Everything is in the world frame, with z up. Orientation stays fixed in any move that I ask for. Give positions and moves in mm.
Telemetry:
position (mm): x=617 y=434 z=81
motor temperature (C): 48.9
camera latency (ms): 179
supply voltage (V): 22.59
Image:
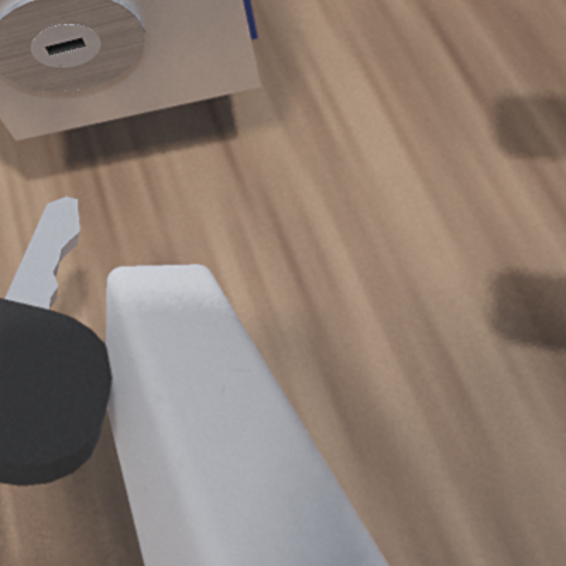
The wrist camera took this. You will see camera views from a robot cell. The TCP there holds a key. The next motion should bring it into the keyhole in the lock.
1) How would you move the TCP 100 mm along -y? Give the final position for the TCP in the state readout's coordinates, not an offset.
x=617 y=334 z=81
